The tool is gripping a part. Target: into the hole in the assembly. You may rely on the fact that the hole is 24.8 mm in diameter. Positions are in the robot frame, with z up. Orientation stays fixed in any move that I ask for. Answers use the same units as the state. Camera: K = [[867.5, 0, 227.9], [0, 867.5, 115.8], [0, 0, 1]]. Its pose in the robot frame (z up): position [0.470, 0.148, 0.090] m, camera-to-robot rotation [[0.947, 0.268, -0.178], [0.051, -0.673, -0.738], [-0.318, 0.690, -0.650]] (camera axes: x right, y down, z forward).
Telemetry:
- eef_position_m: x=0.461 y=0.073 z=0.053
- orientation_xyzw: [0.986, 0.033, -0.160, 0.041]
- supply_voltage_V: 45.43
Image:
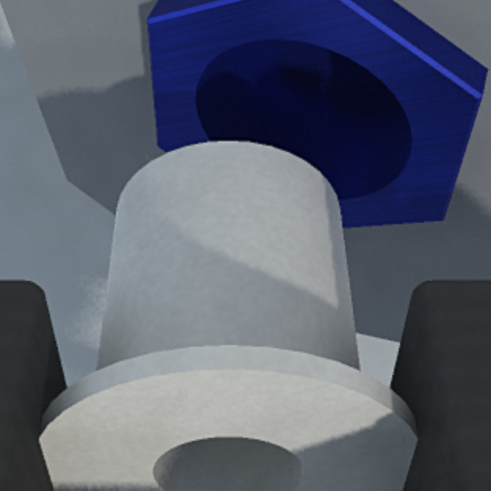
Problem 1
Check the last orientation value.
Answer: [0.986, 0.033, -0.160, 0.041]
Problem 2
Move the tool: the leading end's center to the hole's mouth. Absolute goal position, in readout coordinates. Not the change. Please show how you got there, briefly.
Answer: Now at x=0.461 y=0.073 z=0.053
Move by x=0.004 y=0.006 z=-0.011
x: 0.461 + 0.004 = 0.465
y: 0.073 + 0.006 = 0.079
z: 0.053 - 0.011 = 0.042
Answer: x=0.465 y=0.079 z=0.042
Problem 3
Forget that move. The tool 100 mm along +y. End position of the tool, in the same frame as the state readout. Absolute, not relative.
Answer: x=0.461 y=0.173 z=0.053
